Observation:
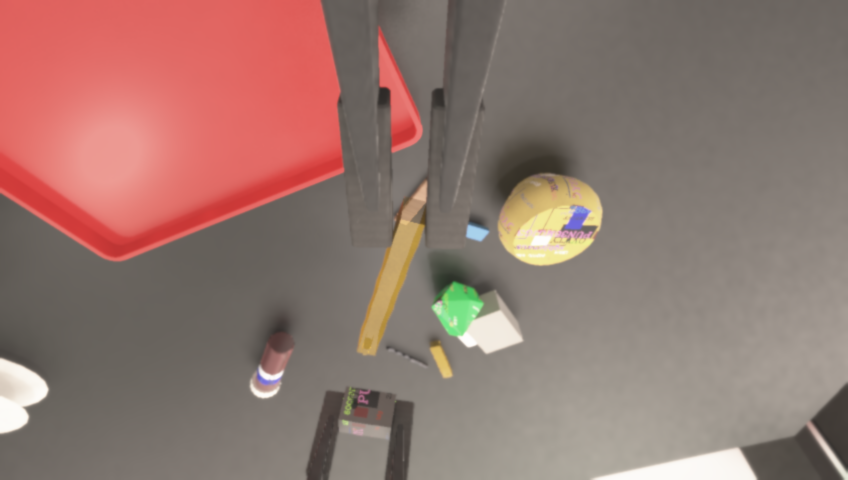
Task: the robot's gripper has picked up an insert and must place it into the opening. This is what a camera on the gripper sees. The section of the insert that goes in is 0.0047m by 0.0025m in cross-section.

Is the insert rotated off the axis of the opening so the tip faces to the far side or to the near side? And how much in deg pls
2° to the near side
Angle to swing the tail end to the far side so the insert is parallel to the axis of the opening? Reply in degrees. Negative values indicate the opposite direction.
-2
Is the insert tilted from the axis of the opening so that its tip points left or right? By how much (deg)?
8° left
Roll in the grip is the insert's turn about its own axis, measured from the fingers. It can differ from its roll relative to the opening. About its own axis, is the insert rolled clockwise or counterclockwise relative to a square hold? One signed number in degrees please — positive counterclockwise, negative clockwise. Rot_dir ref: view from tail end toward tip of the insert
-4
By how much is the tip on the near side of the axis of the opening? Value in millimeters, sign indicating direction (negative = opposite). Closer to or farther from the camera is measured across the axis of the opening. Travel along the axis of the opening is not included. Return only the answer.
+4.6
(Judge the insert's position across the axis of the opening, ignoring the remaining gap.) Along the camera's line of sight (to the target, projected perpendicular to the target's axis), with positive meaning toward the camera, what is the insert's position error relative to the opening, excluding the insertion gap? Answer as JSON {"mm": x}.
{"mm": 4.6}
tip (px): (365, 349)
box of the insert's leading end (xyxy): [361, 343, 369, 355]
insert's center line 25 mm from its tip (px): (378, 311)
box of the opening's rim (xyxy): [350, 397, 358, 408]
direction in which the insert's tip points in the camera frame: [-0.27, 0.67, 0.70]
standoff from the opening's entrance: 64.3 mm
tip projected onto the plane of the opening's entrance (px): (361, 413)
